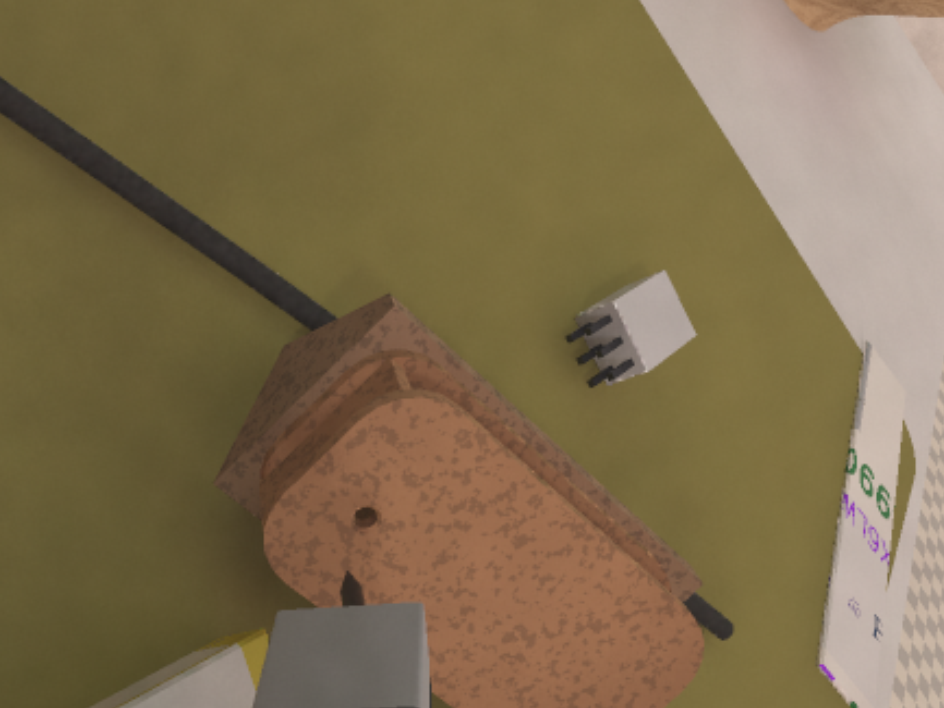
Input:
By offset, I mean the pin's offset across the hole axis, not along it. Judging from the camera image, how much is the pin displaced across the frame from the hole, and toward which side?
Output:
4 mm toward the left
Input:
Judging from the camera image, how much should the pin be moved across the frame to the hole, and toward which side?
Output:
4 mm toward the right
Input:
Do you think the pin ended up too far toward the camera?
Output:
Yes
